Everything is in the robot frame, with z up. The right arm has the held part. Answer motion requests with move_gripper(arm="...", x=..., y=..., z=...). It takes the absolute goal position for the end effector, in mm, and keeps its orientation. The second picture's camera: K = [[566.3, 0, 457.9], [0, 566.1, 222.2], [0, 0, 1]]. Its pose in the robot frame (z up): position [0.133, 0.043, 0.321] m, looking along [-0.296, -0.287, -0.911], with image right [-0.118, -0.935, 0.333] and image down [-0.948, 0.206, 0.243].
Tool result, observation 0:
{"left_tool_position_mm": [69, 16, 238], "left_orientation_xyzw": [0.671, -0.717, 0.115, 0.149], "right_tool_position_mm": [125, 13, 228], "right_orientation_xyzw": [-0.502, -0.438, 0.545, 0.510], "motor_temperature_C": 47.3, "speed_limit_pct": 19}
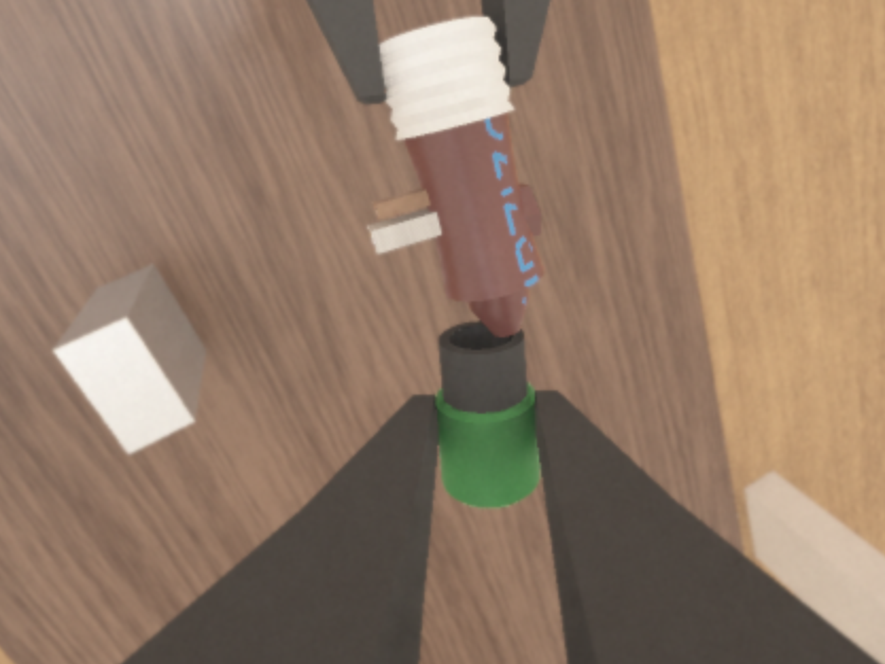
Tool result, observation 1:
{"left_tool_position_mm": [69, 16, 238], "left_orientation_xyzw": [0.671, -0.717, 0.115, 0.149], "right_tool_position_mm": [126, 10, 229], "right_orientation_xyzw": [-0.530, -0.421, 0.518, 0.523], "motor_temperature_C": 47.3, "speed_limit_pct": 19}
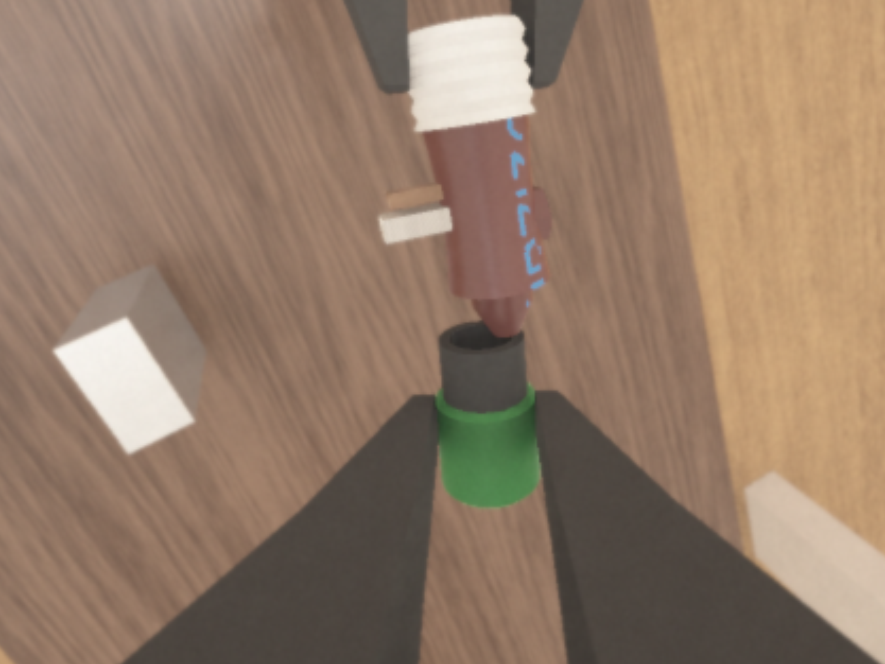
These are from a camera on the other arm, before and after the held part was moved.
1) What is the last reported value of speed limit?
19%
